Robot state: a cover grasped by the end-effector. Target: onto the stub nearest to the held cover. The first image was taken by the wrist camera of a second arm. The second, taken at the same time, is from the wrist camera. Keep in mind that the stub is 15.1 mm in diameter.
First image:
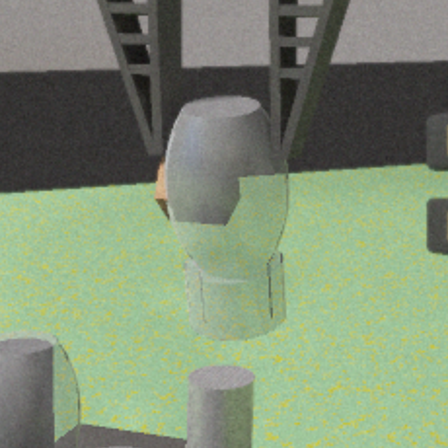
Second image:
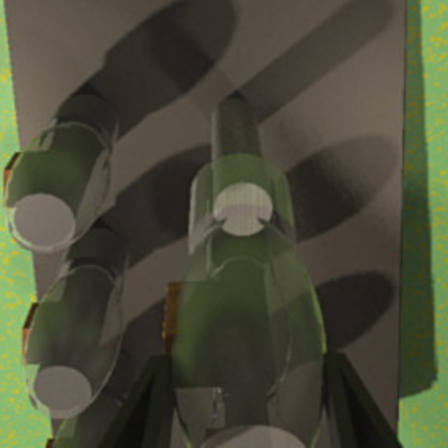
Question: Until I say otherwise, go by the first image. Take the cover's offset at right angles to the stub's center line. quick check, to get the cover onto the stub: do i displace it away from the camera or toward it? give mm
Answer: toward the camera, 11.4 mm

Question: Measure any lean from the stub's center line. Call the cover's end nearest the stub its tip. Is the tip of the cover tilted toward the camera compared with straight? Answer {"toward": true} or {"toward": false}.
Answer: {"toward": false}

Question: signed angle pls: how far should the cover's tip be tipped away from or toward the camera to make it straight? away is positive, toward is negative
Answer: -10.2°

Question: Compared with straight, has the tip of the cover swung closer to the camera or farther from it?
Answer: farther

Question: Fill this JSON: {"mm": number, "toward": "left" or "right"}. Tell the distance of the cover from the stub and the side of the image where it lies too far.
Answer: {"mm": 3.5, "toward": "right"}

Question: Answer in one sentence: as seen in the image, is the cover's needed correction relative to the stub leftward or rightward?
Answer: Its needed correction is leftward.

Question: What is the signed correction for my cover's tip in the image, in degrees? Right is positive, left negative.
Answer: -5.7°

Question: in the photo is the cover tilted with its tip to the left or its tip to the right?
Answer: right

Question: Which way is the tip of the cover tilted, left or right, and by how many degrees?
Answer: Right, 5.7 degrees
